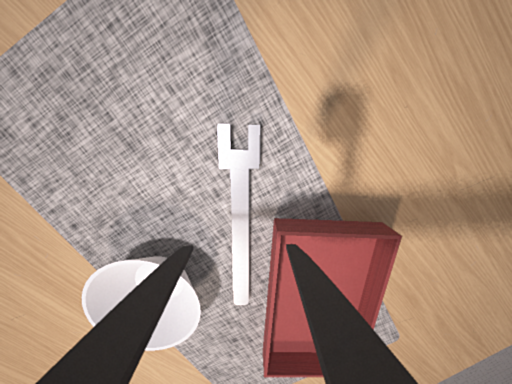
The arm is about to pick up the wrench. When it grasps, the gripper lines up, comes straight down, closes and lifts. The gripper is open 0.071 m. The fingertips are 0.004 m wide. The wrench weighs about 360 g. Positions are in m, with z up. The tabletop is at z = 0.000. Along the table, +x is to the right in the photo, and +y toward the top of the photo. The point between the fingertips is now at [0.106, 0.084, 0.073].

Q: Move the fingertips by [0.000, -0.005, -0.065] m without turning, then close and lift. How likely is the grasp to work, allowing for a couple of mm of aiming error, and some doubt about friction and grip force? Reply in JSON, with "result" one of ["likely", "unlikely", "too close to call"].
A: {"result": "too close to call"}

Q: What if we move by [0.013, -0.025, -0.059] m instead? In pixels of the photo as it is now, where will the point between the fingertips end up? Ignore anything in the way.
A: [255, 235]

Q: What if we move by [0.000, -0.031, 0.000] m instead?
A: [240, 279]
